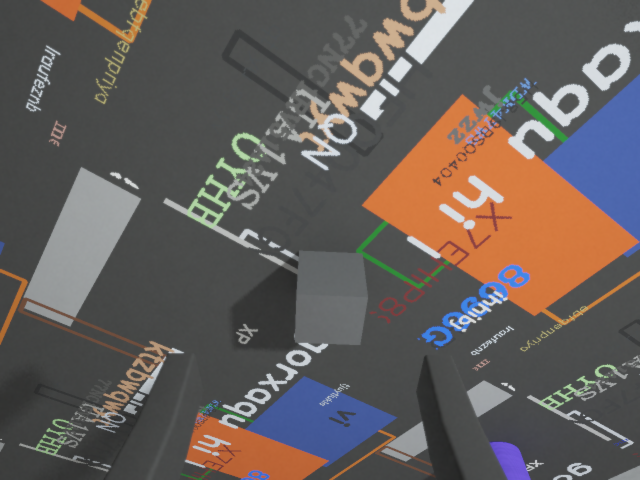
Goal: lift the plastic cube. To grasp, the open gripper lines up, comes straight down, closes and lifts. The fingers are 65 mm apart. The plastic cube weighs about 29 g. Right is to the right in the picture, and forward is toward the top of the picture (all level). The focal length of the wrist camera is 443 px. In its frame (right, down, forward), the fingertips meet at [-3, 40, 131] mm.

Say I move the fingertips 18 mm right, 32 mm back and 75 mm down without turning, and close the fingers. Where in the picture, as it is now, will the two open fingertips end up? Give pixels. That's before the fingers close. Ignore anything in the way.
[284, 284] and [421, 286]

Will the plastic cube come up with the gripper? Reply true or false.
true
